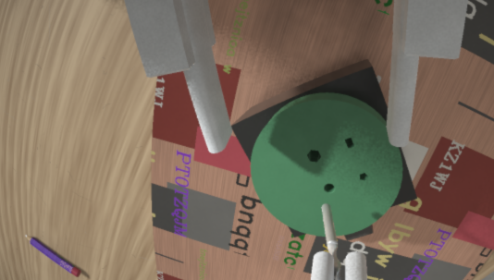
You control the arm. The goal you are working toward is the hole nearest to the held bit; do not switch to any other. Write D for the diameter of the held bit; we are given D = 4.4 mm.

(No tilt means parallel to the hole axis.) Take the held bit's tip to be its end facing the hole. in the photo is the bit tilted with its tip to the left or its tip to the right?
left
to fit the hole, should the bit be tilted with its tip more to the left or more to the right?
right
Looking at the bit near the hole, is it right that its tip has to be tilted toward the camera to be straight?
No
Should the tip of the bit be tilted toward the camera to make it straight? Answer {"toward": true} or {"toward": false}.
{"toward": false}
